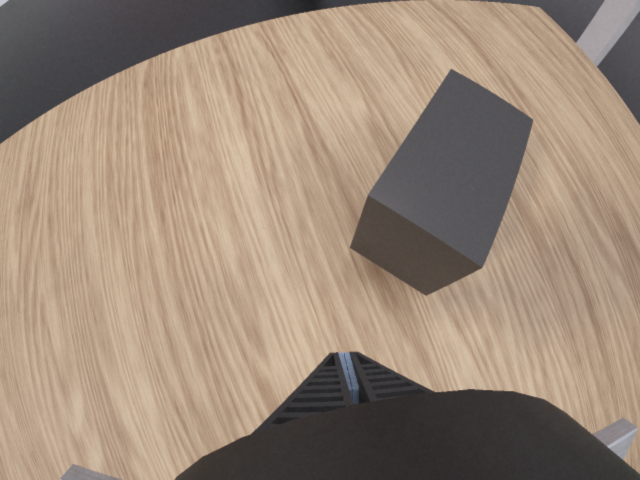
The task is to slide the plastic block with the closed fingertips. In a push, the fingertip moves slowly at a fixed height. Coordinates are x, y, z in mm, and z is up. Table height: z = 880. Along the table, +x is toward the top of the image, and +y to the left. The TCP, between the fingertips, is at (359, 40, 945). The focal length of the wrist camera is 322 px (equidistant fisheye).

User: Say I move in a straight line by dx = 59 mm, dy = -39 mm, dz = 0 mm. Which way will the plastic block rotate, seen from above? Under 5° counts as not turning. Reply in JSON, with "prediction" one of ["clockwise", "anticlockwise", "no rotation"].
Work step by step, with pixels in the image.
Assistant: The push goes from (343, 365) to (434, 213).
In the image, it goes mostly up.
The center of mass is at (443, 183). Projected to the push's height, it's at (464, 155).
The push's line passes through the center of mass.
Pushing up, through the center of mass, slides it with almost no turn.
Answer: {"prediction": "no rotation"}

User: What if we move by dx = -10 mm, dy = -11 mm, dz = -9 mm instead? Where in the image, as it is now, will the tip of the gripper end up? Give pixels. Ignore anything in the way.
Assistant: (369, 388)

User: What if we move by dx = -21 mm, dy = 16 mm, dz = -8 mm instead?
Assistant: (298, 416)

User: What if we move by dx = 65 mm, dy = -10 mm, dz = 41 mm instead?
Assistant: (385, 141)

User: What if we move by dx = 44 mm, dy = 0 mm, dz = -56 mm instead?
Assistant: (333, 277)

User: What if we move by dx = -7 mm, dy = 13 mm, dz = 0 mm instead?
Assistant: (306, 384)

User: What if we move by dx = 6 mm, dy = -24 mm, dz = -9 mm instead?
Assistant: (400, 346)

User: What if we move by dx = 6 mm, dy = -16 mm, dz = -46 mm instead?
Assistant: (366, 346)

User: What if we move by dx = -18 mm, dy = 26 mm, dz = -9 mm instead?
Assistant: (275, 408)
